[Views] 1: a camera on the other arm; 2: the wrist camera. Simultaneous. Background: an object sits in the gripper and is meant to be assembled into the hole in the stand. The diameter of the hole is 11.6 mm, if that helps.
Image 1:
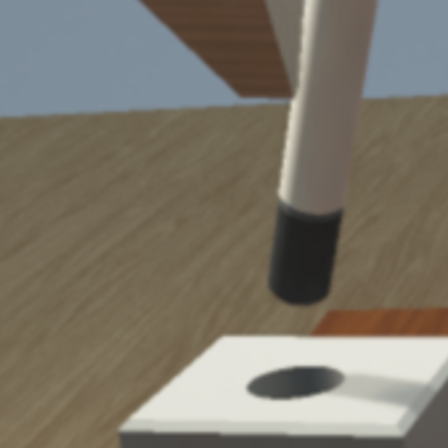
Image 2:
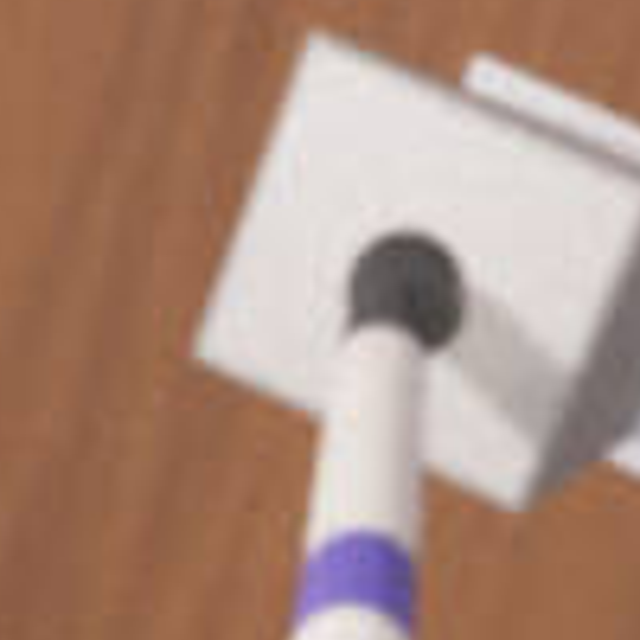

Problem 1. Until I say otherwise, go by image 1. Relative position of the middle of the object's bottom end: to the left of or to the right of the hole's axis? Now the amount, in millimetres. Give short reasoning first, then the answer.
Leading end at [297, 293], hole at [295, 382]
Gap along the axis ≈ 10.9 mm
Pushed straight in, it lands at [308, 383]
Its miss has a component of 12.5 px right
Scale that way ≈ 8.64 px/mm
Offset = 12.5 / 8.64 = 1.4 mm
Answer: right, 1.4 mm
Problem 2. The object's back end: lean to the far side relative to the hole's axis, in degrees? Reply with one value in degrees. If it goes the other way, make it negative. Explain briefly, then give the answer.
If it were straight, the object would be seen about 74° from end-on
It's seen about 55° from end-on
Its back end leans 74 - 55 = 19° to the near side, so its leading end points to the far side
Answer: -19
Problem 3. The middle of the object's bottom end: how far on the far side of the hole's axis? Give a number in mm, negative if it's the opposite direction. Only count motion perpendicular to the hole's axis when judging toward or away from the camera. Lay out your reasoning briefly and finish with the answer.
Image 1: leading end at [297, 293], hole at [295, 382]
Image 2: leading end at [389, 308], hole at [406, 295]
Let g be the gap along the axis, d the offset away from image 1's camera, and s the offset to the right in image 1
s ≈ 1.4 mm
In image 1 it looks 10.1 mm out along the axis: 0.94 g + 0.33 d = 10.1
In image 2 it looks 0.9 mm across the axis (down is positive): -0.99 d + 0.12 s = 0.9
Solving: g = 11.0 mm, d = -0.7 mm
Answer: -0.7
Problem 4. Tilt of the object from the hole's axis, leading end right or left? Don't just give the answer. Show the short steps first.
Leading end at [297, 293]
30 mm back along its center line: [333, 60]
If it were straight, that would be at [266, 28]
The difference has a component of 60.9 px right
At about 9.44 px/mm, that's 60.9 / 9.44 = 6.5 mm
Its back end leans asin(6.5 / 30) = 13° that way, so its leading end points left
Answer: left
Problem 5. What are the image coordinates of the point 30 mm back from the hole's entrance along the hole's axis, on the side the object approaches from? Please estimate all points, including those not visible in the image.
[264, 128]
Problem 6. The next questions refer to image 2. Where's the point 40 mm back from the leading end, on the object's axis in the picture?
[365, 537]
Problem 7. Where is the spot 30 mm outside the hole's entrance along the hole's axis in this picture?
[302, 303]
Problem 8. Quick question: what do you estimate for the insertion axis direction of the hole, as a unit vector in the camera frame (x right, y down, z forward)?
[0.20, -0.26, 0.95]
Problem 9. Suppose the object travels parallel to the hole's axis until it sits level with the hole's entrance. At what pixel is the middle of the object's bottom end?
[421, 305]
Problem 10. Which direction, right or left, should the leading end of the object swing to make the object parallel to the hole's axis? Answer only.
right
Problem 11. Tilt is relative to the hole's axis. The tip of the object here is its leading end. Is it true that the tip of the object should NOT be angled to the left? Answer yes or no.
yes
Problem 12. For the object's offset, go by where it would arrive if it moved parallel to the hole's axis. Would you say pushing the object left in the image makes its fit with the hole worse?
No
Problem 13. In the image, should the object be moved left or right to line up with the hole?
Left
